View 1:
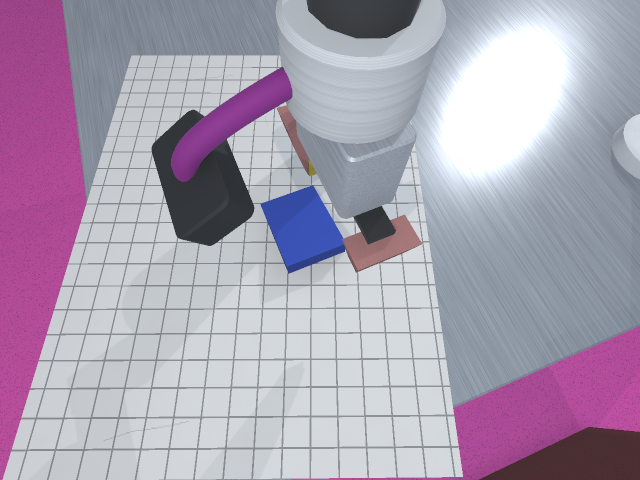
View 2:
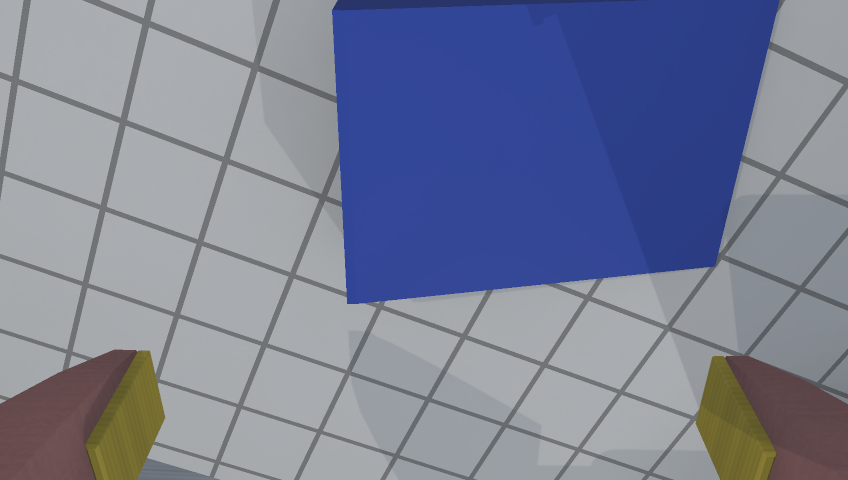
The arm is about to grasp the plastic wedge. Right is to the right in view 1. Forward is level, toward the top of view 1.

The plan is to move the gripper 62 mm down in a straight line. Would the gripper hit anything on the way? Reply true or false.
true
